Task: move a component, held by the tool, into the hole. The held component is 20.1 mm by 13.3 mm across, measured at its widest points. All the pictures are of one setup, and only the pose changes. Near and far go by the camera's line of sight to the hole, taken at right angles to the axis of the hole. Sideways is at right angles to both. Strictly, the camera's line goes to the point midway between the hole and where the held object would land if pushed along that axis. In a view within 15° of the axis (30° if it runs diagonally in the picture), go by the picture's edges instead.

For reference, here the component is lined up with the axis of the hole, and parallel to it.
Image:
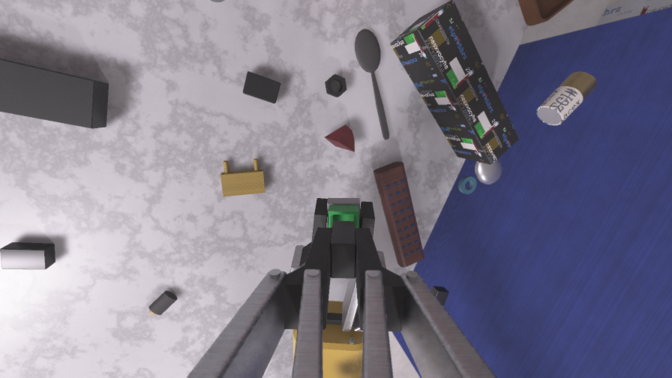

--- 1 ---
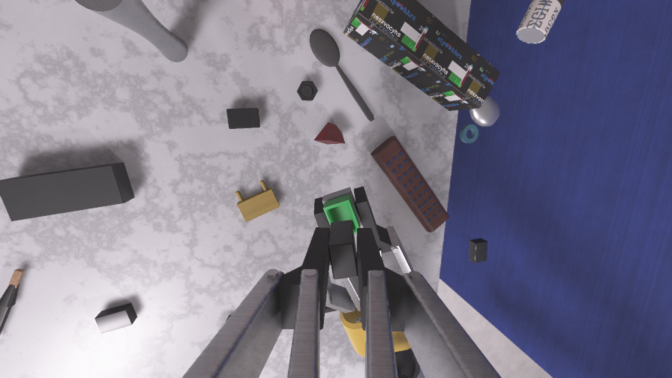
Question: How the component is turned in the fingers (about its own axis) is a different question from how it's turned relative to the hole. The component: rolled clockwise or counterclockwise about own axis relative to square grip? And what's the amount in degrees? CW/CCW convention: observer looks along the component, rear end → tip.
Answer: Counterclockwise, 9 degrees
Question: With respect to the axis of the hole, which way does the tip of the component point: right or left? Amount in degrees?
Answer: Left, 1 degree
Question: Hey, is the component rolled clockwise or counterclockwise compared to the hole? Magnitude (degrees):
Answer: Clockwise, 11 degrees
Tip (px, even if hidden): (343, 235)
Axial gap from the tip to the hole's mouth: 27.2 mm

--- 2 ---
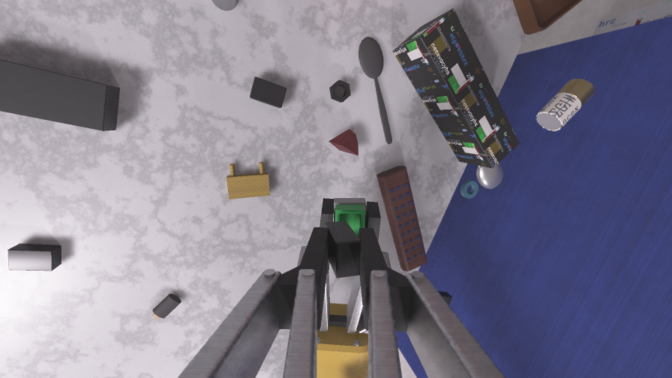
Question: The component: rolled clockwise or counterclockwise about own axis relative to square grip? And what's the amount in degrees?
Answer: 0 degrees
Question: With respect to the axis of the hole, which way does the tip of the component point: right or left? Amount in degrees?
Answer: Left, 14 degrees
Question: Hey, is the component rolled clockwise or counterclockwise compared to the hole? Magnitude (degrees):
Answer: 0 degrees
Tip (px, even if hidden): (335, 236)
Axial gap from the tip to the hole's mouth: 11.1 mm

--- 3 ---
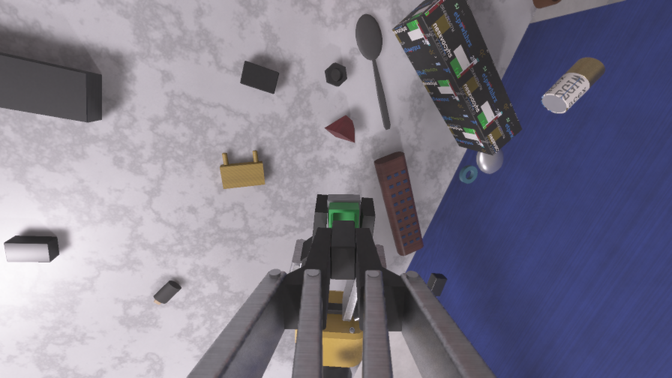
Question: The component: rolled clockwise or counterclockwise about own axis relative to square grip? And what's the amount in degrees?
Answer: 0 degrees
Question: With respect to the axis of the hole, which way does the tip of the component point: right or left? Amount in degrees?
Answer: 0 degrees
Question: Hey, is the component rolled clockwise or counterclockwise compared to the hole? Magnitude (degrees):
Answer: 0 degrees
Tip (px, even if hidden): (343, 234)
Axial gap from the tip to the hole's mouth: 8.8 mm

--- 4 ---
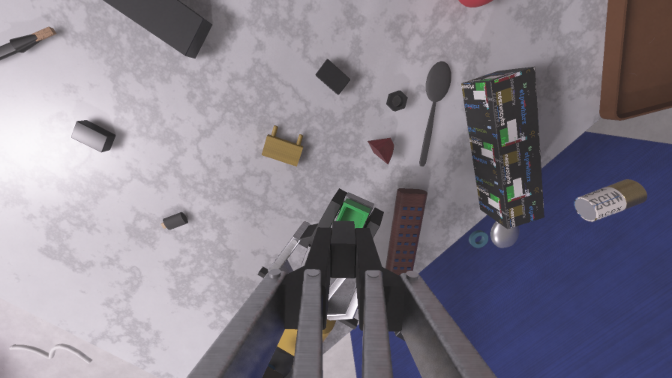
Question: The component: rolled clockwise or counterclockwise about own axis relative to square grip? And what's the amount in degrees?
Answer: 0 degrees
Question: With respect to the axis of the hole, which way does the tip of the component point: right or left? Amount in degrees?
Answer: Left, 11 degrees
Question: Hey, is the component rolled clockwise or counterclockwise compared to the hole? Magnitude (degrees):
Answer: Counterclockwise, 22 degrees
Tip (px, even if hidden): (343, 235)
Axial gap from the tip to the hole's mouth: 28.1 mm

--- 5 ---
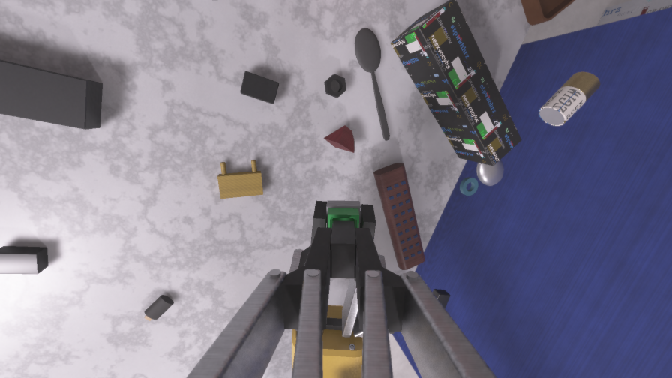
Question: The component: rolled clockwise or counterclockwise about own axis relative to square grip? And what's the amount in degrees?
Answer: 0 degrees
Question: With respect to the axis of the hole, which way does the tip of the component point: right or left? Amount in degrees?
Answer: 0 degrees
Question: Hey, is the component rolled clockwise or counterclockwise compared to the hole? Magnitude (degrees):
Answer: 0 degrees
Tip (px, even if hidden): (343, 235)
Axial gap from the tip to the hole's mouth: 1.9 mm

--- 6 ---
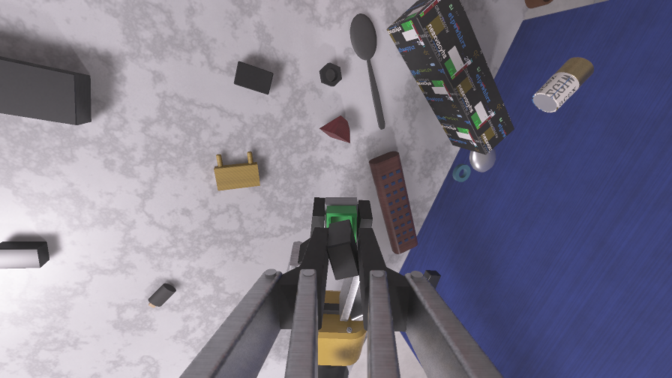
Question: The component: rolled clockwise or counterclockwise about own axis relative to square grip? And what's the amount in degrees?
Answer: Counterclockwise, 15 degrees
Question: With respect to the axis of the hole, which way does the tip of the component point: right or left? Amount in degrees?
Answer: Right, 1 degree
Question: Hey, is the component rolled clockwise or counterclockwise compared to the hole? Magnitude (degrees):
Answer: Counterclockwise, 15 degrees
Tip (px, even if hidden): (343, 235)
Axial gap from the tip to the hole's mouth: 8.7 mm

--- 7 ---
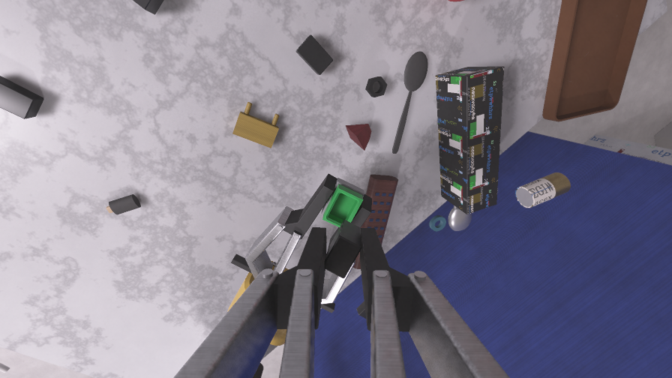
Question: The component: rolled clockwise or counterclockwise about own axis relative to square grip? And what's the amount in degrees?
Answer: Clockwise, 27 degrees
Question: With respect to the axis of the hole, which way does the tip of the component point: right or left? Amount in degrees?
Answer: Right, 5 degrees
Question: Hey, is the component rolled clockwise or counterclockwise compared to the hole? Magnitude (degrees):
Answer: Clockwise, 1 degree
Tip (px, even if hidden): (346, 237)
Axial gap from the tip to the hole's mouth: 27.9 mm
